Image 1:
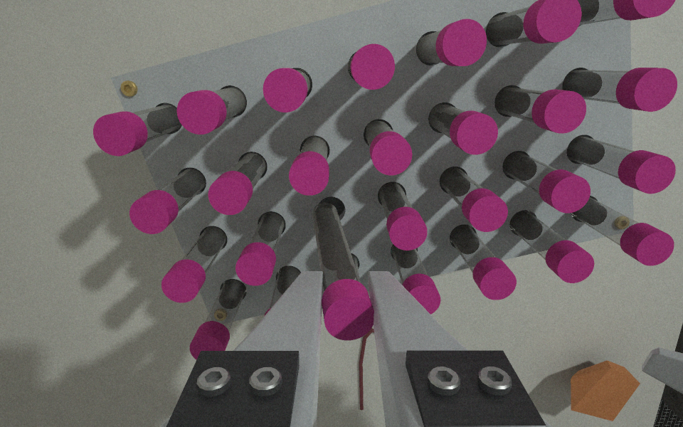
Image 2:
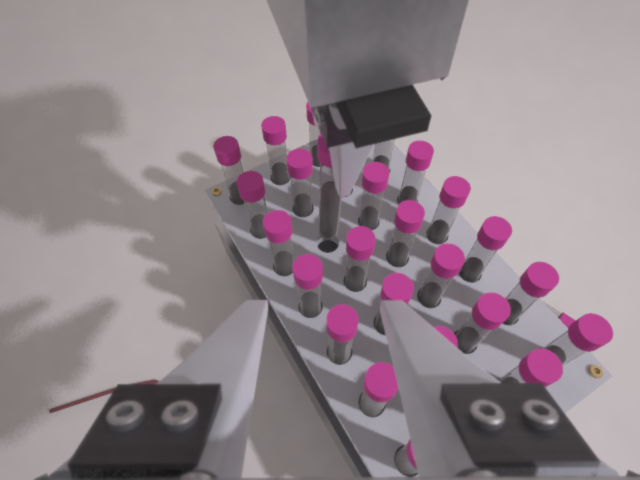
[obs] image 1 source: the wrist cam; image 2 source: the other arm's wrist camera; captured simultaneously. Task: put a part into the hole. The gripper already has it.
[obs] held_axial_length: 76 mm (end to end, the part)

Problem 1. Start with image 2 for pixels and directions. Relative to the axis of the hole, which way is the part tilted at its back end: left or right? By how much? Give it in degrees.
right, 1°
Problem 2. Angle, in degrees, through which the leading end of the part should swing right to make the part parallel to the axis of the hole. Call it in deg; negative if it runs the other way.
1
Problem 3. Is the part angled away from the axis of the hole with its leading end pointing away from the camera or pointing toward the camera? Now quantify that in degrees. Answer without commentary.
away, 6°
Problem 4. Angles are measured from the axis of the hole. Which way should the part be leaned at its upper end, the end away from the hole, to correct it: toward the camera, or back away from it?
Back away from it
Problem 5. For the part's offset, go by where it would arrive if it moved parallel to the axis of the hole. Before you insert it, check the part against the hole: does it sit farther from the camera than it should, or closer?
Farther
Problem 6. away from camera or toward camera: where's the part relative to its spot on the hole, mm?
away from camera, 3 mm
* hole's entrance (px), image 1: (331, 210)
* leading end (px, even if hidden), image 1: (324, 213)
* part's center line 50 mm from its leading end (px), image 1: (338, 270)
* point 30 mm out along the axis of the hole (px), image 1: (330, 237)
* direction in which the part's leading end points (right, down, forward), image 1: [-0.12, -0.34, 0.93]
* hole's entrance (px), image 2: (327, 243)
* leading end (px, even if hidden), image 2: (328, 231)
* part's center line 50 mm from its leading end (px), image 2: (331, 179)
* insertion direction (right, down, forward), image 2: [0.01, 0.52, 0.86]
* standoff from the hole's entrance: 7 mm
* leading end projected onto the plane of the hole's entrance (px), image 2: (328, 238)
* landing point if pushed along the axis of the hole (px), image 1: (325, 208)
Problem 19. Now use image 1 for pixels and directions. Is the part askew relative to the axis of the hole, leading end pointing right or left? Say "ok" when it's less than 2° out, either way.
left
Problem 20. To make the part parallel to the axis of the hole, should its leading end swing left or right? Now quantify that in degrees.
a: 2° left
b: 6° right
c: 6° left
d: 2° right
b
